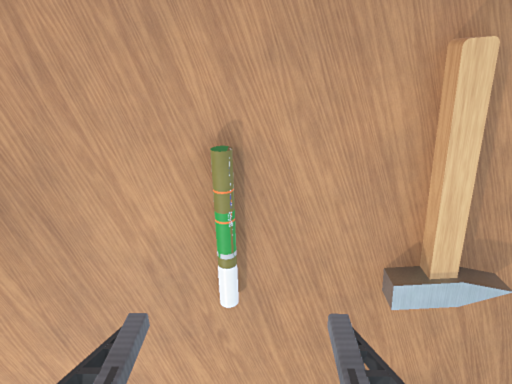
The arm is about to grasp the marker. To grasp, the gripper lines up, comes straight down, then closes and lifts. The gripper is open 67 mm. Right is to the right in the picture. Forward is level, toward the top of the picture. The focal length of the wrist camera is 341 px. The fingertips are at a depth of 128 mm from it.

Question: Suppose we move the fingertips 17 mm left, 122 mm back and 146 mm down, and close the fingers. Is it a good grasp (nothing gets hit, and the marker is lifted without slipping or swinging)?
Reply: No.

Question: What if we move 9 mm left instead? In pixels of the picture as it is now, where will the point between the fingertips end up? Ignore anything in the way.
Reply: [213, 319]

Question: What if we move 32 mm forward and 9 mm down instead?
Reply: [237, 232]

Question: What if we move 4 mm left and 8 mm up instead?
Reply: [225, 335]

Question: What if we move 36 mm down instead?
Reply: [243, 263]
